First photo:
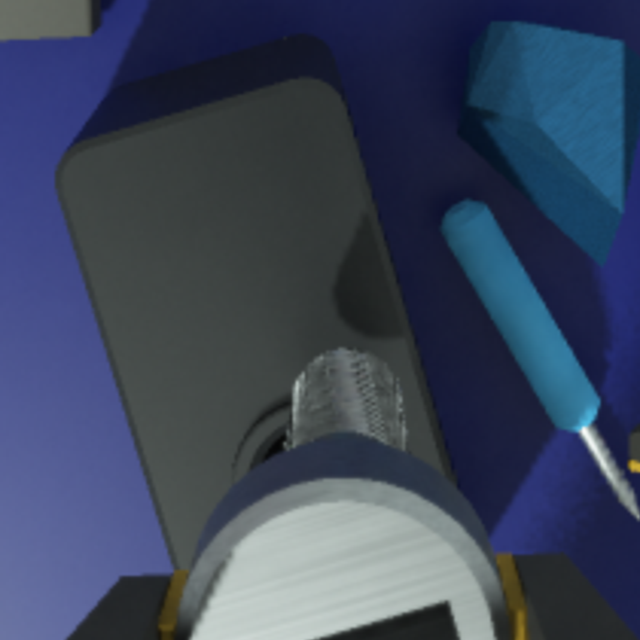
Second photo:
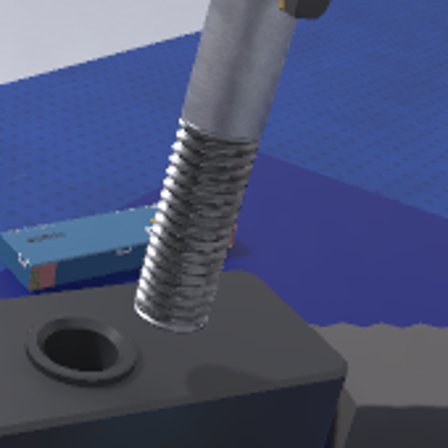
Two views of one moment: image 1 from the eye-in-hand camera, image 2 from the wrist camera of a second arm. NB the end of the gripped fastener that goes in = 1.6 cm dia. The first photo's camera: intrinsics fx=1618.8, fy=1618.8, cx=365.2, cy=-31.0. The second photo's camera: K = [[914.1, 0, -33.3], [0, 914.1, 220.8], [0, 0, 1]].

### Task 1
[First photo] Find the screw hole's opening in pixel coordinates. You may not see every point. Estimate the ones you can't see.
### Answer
[314, 482]
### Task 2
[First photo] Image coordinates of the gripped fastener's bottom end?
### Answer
[347, 401]
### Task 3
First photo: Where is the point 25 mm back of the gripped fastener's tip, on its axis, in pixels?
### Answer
[346, 453]
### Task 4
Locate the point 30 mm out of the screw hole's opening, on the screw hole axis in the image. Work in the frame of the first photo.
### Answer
[318, 572]
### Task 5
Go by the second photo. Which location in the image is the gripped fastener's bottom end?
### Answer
[169, 313]
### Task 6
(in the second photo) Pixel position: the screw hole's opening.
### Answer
[81, 343]
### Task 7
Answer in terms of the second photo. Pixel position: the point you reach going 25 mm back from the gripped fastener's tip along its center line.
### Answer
[198, 207]
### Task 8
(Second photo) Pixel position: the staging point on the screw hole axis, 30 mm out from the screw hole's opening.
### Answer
[98, 224]
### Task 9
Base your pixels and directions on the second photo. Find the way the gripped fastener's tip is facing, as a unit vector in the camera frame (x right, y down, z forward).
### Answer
[-0.14, 0.89, 0.44]
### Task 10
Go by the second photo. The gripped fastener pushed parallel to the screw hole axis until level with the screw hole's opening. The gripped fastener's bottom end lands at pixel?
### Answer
[160, 358]
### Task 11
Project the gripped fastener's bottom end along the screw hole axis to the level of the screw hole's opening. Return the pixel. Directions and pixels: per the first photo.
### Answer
[344, 374]
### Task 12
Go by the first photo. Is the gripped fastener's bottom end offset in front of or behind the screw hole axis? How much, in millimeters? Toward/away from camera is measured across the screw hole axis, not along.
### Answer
16.2 mm in front
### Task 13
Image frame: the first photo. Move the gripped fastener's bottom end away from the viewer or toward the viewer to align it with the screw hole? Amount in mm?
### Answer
16.2 mm away
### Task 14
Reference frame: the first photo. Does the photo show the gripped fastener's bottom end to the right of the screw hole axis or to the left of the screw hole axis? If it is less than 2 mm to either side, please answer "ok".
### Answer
Right
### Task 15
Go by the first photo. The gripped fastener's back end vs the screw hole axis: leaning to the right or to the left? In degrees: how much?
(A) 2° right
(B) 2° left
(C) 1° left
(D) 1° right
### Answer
B
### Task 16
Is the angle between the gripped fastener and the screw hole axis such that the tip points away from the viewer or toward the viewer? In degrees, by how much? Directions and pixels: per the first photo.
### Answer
5° away
